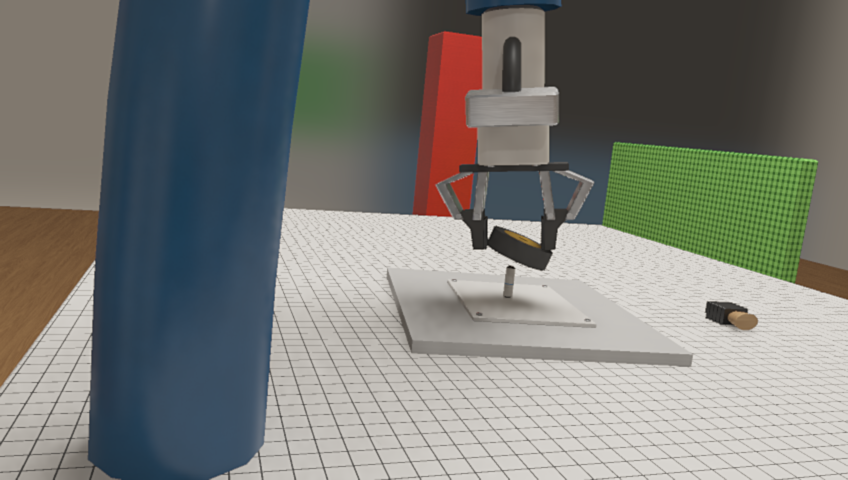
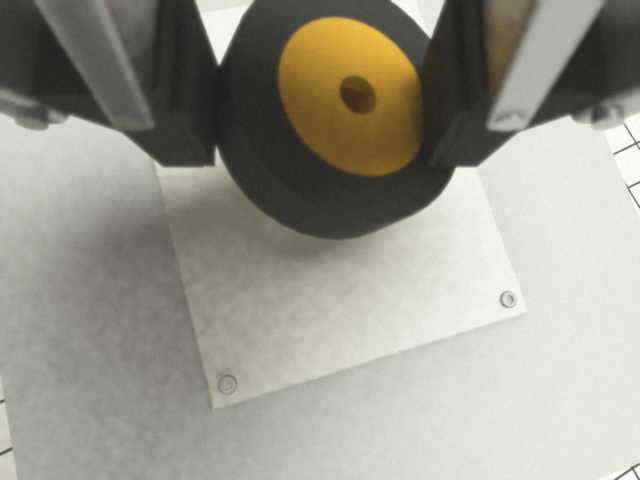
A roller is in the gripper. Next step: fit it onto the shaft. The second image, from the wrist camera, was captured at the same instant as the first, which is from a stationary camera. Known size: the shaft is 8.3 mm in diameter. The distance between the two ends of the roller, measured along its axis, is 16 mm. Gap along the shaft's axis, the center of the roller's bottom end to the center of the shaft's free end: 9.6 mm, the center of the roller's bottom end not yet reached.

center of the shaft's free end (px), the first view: (511, 265)
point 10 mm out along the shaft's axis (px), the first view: (512, 254)
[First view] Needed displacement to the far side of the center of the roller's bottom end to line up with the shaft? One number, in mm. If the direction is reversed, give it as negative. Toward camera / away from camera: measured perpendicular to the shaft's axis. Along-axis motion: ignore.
8
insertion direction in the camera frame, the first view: [-0.10, 0.98, 0.16]
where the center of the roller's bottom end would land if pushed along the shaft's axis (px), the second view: (319, 144)
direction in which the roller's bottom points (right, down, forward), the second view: [-0.42, 0.21, 0.88]
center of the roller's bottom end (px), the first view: (515, 256)
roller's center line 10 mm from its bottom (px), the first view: (520, 245)
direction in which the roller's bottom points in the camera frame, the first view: [-0.40, 0.90, 0.18]
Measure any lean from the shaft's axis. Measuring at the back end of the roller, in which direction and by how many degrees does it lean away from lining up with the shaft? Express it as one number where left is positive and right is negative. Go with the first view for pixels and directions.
-17.9°
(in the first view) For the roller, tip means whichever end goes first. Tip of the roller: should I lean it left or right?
Right.
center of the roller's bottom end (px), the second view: (324, 127)
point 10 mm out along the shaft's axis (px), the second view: (313, 92)
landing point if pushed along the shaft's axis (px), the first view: (514, 268)
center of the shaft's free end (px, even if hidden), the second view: (309, 112)
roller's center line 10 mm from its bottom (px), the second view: (344, 108)
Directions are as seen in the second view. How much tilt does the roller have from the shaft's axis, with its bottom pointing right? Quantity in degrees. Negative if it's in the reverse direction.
-17.2
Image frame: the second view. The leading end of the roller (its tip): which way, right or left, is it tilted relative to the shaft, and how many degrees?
Left, 17.2°
